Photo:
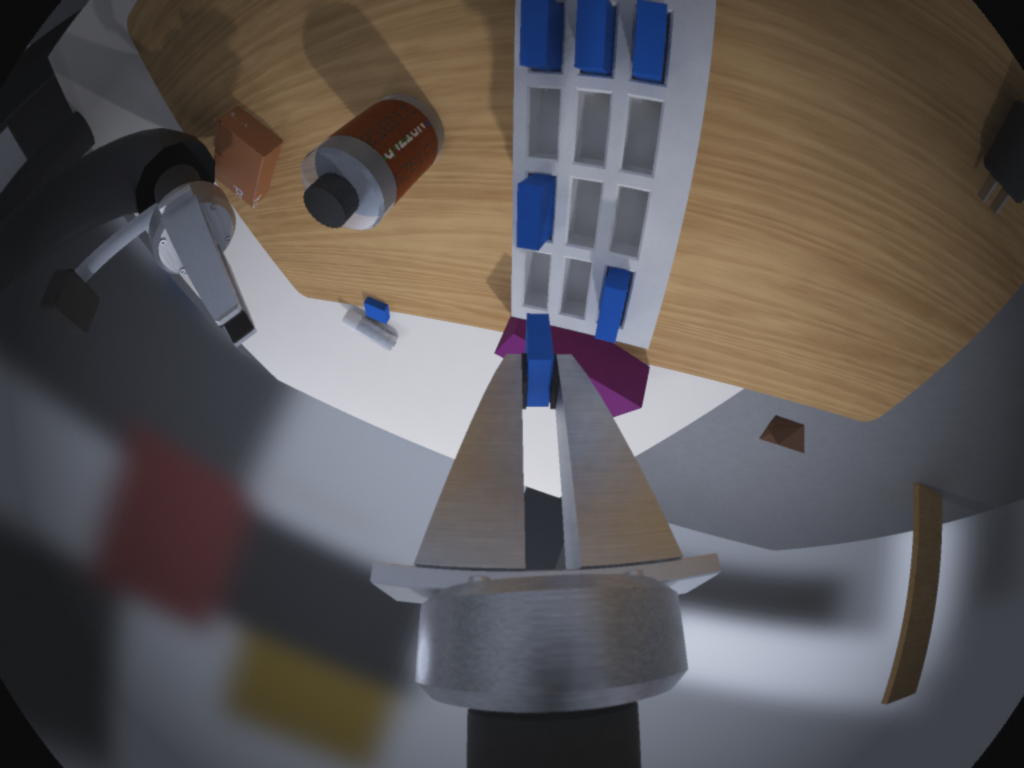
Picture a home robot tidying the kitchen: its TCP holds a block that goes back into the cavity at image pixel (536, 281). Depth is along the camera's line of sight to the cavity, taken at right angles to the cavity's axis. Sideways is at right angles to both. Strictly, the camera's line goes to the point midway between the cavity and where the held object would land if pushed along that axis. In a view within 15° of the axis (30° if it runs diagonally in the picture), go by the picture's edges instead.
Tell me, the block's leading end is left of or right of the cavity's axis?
right

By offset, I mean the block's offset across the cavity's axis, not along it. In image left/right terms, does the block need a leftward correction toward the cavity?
Yes

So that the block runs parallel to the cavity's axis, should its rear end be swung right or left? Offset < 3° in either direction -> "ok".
left

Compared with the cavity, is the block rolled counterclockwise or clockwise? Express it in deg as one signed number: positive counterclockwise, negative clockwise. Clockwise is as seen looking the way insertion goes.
0

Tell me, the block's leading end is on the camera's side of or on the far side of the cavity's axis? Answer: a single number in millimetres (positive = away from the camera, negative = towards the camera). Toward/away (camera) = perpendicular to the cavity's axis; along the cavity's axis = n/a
12

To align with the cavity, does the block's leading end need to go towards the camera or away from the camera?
towards

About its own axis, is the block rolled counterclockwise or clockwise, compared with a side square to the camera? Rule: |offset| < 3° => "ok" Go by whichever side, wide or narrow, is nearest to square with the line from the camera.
clockwise
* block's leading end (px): (536, 337)
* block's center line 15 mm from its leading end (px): (537, 361)
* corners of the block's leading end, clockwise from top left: (526, 312), (548, 313), (544, 360), (524, 360)
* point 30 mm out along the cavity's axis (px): (512, 315)
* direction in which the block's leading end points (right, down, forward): [0.00, -0.72, 0.69]
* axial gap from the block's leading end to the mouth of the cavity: 20 mm
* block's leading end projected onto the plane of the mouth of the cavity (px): (549, 313)
